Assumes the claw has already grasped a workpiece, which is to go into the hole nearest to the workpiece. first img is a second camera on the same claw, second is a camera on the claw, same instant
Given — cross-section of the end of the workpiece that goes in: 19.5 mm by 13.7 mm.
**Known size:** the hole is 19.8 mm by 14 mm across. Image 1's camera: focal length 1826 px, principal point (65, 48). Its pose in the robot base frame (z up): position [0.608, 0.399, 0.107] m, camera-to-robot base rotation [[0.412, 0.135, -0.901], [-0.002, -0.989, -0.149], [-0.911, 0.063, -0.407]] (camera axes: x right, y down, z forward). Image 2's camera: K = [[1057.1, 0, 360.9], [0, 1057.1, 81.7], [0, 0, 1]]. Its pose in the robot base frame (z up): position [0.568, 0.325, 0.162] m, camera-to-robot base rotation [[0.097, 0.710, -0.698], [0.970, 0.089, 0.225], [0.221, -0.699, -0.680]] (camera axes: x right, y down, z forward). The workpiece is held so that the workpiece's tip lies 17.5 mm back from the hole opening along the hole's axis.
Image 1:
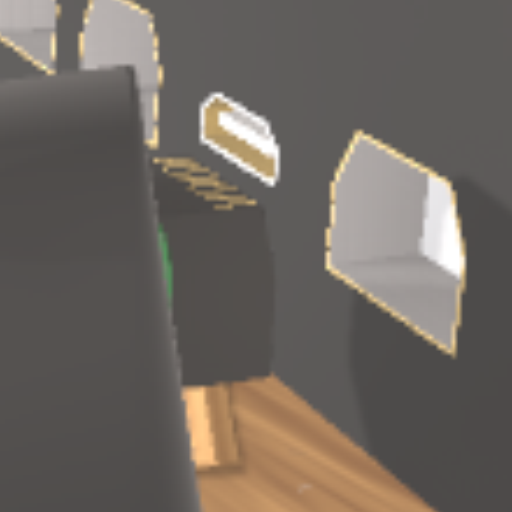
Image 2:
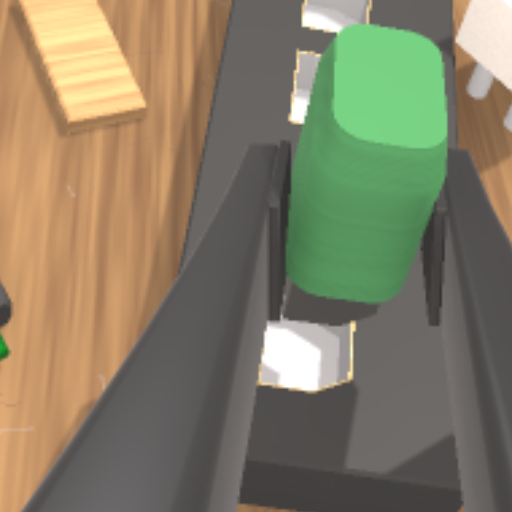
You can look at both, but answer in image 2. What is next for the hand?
Tilt the workpiece's tail end 2 degrees nearer to the camera, pivoting on its tip. Then push it straight in.
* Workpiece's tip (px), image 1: (222, 255)
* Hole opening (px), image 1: (394, 233)
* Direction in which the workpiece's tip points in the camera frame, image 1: [0.93, -0.06, 0.37]
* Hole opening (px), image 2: (309, 334)
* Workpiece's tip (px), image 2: (330, 272)
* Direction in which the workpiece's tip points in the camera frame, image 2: [-0.21, 0.73, 0.65]
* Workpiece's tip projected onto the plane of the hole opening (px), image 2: (308, 334)
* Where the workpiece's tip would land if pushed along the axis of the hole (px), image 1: (395, 234)
